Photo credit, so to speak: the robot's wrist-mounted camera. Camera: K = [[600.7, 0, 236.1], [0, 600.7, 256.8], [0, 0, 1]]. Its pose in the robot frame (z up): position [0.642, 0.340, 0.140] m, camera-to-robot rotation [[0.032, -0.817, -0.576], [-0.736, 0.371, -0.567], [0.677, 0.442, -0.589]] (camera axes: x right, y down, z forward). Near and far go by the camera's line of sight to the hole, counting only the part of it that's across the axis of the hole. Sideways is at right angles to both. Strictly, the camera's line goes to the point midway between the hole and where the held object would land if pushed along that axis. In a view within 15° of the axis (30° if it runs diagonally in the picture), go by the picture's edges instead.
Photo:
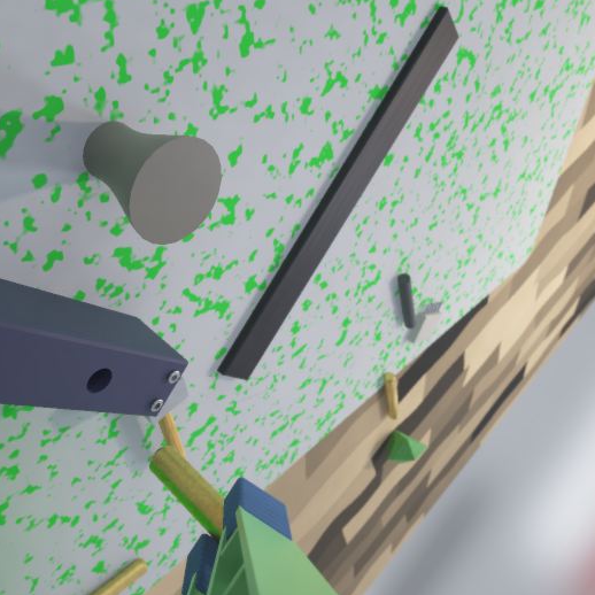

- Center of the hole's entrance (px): [99, 380]
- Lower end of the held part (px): [159, 455]
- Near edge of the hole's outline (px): [93, 374]
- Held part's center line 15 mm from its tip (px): [197, 495]
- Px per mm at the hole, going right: 3.7
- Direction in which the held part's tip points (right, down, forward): [-0.68, -0.44, 0.59]
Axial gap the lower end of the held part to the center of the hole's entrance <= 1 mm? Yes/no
No
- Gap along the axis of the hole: 28.8 mm
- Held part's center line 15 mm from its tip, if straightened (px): [196, 495]
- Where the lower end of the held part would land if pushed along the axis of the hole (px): [98, 391]
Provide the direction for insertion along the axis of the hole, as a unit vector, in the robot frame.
[0.00, 0.00, -1.00]
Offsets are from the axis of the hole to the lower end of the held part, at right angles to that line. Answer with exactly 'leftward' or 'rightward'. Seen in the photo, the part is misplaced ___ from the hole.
leftward
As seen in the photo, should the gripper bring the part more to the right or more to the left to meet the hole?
It should bring it more to the right.
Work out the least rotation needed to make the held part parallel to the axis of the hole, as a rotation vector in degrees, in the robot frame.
[0, 0, 0]
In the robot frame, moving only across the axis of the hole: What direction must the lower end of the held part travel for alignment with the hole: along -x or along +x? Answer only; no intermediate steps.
+x
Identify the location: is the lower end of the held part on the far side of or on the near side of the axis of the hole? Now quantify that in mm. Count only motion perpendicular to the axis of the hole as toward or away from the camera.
2.9 mm to the far side
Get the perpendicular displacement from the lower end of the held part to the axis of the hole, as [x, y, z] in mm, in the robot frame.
[3.5, -0.9, 0.0]
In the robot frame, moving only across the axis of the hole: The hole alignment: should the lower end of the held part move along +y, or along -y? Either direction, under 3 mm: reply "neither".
neither
